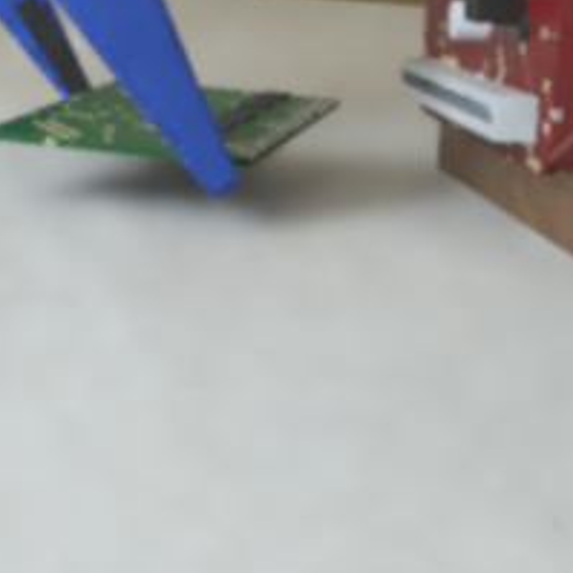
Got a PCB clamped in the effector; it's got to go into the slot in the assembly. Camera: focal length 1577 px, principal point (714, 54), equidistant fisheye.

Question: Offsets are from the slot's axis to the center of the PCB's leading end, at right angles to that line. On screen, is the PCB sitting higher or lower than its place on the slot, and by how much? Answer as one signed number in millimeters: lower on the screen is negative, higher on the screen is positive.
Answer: -8 mm
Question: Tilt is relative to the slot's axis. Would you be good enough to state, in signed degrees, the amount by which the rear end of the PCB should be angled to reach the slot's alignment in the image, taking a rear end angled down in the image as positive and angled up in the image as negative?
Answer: +3°
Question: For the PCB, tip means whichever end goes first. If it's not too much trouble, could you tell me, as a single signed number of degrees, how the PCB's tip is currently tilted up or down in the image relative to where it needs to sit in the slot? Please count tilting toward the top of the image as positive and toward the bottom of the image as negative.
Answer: -3°
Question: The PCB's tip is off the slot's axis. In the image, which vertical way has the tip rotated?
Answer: Down
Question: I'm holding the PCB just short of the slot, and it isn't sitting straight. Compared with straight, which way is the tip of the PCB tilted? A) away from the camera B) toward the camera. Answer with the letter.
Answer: B
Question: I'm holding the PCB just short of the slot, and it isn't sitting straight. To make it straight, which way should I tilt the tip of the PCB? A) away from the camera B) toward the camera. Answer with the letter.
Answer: A
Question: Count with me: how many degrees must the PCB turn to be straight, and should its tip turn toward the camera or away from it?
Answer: 21 degrees, away from the camera.
